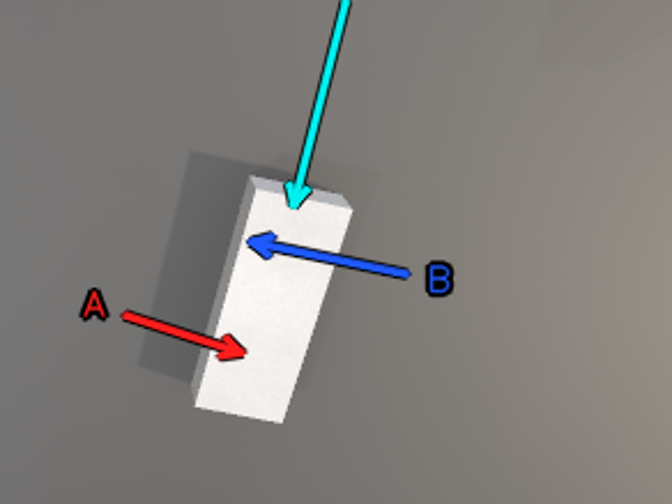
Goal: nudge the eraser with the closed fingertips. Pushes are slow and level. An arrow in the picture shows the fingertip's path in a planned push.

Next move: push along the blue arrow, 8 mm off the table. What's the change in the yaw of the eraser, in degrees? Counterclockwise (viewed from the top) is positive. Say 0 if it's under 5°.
43
